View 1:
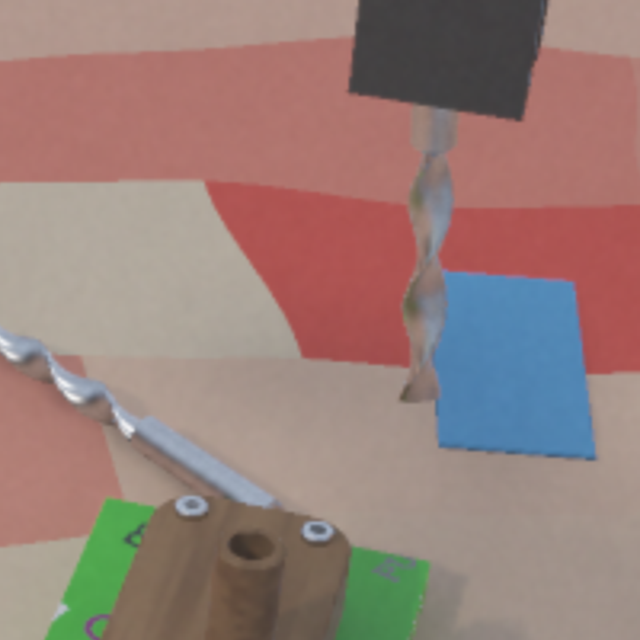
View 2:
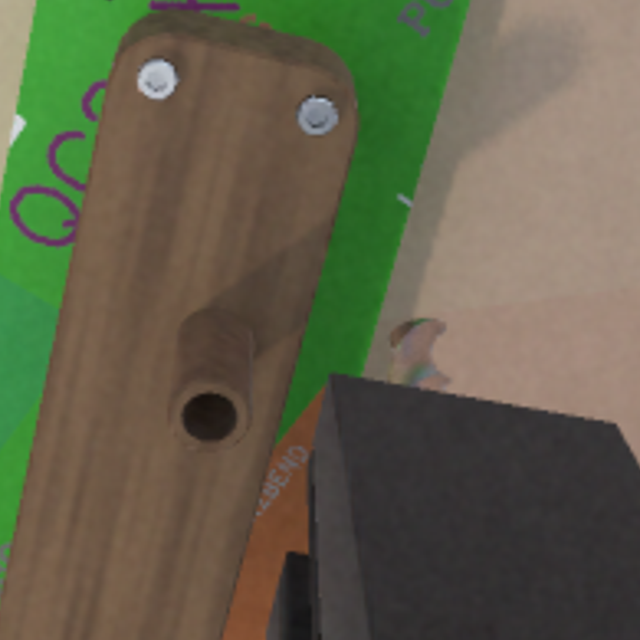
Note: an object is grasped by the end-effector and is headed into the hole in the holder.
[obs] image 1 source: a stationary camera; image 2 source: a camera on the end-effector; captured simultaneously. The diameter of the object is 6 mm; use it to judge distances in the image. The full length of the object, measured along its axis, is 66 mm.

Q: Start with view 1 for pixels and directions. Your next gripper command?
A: Tilt the object's tail end 5° right and 6° to the near side, pivoting on its leading end. Shift the object 19.7 mm left and 20.0 mm to the near side. Then push it straight in.
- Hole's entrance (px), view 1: x=250, y=546
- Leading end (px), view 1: x=419, y=397
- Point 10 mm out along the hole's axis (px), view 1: x=258, y=484
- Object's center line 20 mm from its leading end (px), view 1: x=427, y=261
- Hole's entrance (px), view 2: x=209, y=417
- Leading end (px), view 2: x=418, y=331
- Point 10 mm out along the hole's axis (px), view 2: x=206, y=462
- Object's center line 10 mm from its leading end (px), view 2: x=418, y=366
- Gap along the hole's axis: 13.7 mm
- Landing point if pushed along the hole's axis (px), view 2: x=408, y=276
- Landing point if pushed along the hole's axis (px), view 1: x=406, y=481
